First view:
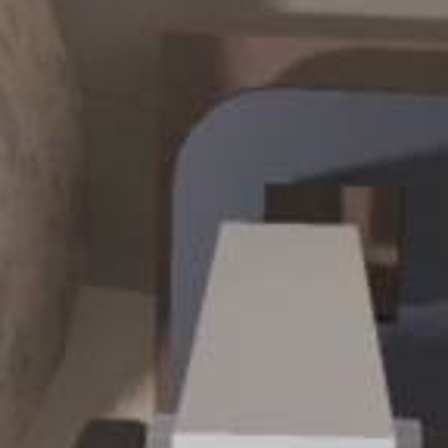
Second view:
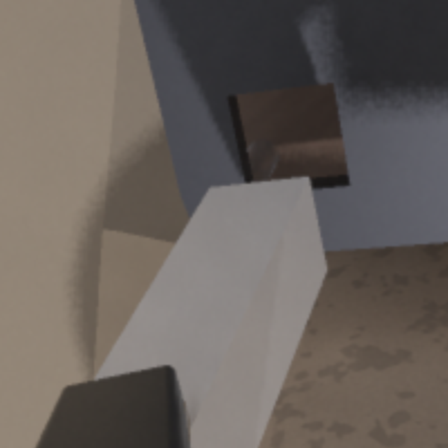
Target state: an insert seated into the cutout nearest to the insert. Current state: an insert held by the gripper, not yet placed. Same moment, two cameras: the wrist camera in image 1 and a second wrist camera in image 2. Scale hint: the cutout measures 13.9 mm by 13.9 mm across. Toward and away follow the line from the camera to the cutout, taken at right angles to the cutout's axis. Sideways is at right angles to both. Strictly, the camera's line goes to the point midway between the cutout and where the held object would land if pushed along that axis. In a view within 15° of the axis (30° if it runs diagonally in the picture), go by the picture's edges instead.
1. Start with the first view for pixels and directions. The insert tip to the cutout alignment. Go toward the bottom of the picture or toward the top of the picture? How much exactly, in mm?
0.1 mm up
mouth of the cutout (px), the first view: [331, 254]
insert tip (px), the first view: [287, 290]
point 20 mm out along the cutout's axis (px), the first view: [335, 297]
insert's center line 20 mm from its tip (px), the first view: [286, 343]
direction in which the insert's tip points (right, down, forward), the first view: [0.00, -0.26, 0.97]
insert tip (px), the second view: [268, 229]
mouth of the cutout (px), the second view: [289, 141]
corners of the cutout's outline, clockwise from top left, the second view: [226, 95], [333, 82], [350, 186], [247, 195]
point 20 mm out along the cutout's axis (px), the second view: [253, 209]
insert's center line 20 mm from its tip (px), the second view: [228, 312]
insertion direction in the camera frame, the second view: [0.28, -0.56, 0.78]
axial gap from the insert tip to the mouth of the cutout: 16.6 mm
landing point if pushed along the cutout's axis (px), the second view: [296, 172]
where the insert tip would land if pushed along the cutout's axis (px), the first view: [288, 254]
